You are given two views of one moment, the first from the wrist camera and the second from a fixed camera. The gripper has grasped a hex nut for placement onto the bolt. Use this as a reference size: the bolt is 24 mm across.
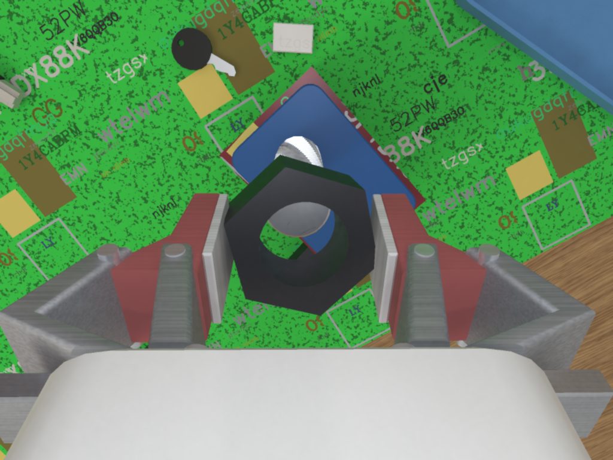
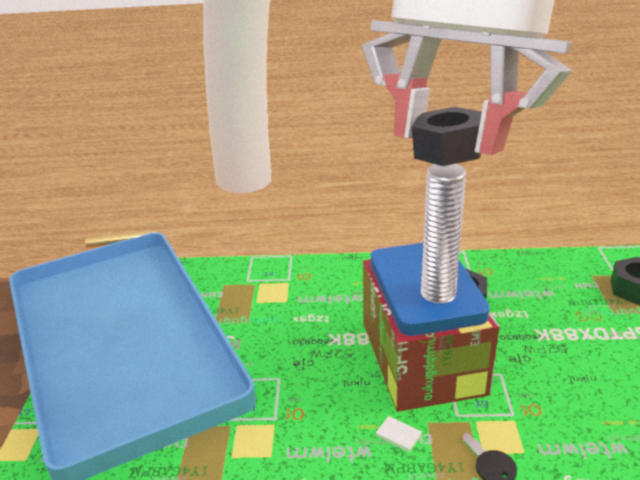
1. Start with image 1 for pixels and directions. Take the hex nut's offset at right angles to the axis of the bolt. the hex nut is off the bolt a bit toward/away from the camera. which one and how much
away, 2.7 mm
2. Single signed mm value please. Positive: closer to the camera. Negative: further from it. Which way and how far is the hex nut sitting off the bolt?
-2.7
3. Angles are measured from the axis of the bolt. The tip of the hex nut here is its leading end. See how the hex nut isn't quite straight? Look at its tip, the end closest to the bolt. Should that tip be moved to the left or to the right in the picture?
Right
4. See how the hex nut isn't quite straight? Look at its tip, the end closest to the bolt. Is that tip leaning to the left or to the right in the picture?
Left
